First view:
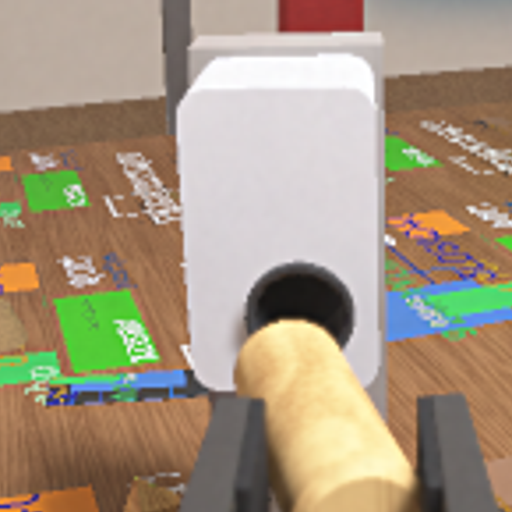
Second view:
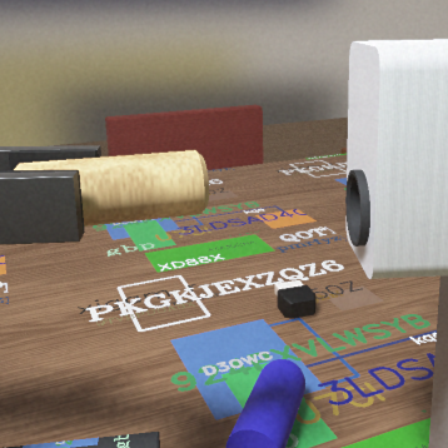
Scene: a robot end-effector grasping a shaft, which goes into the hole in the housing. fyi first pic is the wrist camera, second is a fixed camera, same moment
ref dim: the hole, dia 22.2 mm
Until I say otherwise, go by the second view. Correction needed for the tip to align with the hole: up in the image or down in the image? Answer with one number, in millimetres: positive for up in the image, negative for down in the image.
-11.0

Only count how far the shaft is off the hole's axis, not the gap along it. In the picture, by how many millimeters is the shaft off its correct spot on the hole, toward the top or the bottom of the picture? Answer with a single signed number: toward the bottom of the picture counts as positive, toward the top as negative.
-11.0 mm

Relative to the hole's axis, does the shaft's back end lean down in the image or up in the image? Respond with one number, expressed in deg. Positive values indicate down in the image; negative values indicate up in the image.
4

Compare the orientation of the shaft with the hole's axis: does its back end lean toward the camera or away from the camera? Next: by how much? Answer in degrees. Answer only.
Toward, 14 degrees

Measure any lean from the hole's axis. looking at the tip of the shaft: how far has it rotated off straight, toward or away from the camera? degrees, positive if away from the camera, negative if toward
+14°

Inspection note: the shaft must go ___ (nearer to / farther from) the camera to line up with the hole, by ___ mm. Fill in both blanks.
Farther from, 3.6 mm

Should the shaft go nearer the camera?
No

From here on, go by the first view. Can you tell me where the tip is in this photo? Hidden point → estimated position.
(286, 368)

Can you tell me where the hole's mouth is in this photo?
(299, 318)

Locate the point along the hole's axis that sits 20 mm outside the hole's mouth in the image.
(295, 352)

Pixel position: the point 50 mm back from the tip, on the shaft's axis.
(347, 495)

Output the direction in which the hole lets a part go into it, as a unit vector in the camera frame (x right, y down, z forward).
[0.00, -0.24, 0.97]

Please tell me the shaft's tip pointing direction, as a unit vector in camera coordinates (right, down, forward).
[-0.25, -0.22, 0.94]

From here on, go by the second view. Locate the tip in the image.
(203, 181)

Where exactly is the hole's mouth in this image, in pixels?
(353, 207)

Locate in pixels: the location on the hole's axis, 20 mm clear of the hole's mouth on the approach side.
(297, 210)

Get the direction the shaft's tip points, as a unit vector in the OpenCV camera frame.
[0.95, -0.09, 0.30]

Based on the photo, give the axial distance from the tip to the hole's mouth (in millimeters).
52.6 mm

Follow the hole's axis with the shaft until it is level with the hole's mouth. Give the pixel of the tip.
(353, 176)

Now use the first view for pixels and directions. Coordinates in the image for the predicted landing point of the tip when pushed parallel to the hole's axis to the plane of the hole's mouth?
(298, 274)

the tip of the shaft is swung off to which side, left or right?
left

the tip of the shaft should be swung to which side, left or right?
right
